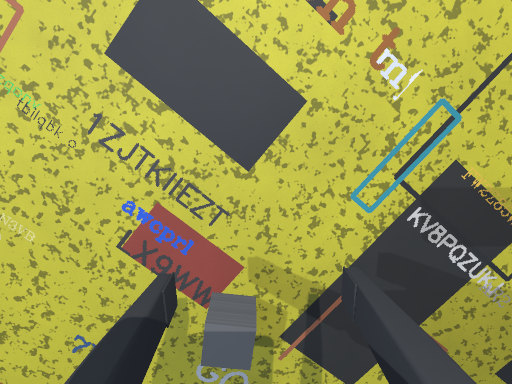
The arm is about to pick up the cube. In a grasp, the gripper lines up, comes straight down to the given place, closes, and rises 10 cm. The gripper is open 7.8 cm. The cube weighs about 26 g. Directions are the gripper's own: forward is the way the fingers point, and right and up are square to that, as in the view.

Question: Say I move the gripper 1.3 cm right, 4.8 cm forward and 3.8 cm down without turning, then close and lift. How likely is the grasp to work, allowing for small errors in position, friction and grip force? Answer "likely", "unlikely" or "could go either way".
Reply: unlikely

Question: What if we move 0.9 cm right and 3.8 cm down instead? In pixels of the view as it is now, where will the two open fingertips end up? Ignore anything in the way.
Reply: (201, 355) and (355, 349)

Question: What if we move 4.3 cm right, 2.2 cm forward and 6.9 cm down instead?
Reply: (267, 365) and (394, 360)

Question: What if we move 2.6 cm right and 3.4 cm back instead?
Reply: (224, 343) and (448, 334)

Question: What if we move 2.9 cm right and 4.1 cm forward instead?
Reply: (240, 248) and (366, 244)
